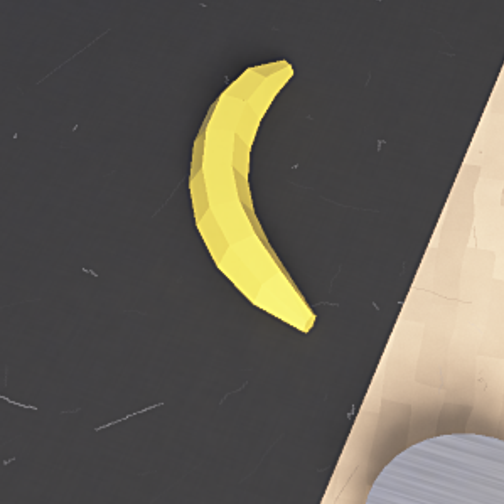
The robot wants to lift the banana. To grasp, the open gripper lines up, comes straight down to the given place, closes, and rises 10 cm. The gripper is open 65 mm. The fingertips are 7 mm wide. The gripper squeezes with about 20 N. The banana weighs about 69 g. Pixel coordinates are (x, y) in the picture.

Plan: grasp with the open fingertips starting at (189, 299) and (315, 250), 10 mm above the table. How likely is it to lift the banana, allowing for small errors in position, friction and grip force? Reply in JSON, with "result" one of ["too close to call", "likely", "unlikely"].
{"result": "too close to call"}
